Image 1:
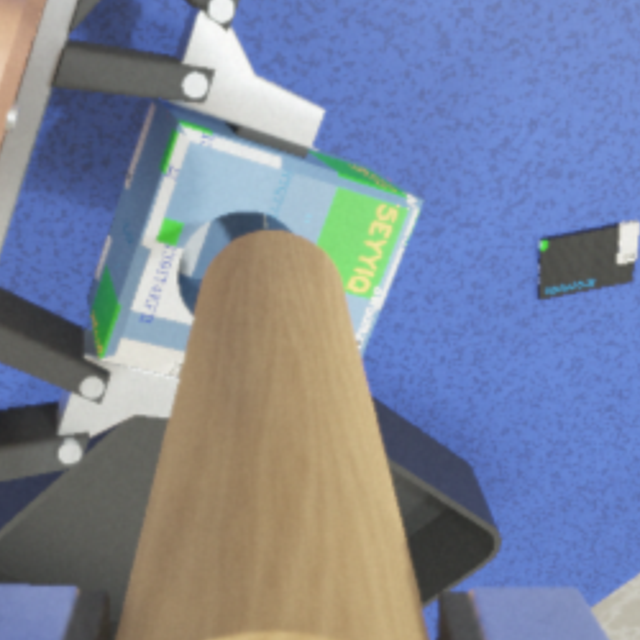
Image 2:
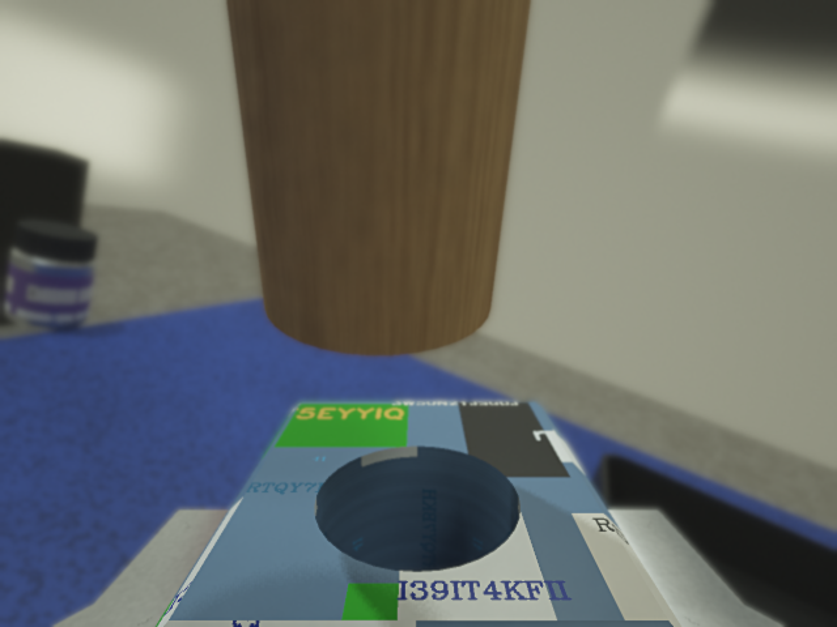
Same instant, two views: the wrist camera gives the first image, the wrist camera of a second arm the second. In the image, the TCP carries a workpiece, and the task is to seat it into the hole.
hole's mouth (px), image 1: (241, 273)
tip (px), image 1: (272, 300)
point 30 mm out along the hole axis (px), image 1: (283, 334)
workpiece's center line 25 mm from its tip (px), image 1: (272, 358)
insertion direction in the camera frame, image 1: [-0.27, -0.27, 0.93]
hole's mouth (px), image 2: (417, 495)
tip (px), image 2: (380, 295)
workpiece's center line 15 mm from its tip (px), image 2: (380, 154)
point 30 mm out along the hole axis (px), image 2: (417, 262)
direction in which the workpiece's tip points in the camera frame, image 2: [-0.04, 0.88, 0.47]
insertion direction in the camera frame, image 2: [0.00, 0.98, 0.22]
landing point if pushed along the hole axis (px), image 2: (383, 508)
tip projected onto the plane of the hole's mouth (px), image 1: (236, 251)

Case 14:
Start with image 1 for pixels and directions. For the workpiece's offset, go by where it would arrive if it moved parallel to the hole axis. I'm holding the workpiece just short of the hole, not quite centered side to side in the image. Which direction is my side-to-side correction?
Rightward.

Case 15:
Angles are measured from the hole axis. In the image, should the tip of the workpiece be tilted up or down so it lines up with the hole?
up

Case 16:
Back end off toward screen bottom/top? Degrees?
Toward screen top, 3°

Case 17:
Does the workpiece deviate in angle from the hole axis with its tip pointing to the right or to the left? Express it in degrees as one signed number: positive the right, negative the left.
15

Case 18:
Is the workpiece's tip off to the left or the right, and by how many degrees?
The right, 15°

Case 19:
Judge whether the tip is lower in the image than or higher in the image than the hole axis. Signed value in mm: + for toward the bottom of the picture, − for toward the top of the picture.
-4.8

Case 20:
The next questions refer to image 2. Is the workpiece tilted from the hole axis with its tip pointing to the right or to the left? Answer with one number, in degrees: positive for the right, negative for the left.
-2

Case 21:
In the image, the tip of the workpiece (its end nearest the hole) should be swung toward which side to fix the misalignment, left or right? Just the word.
right
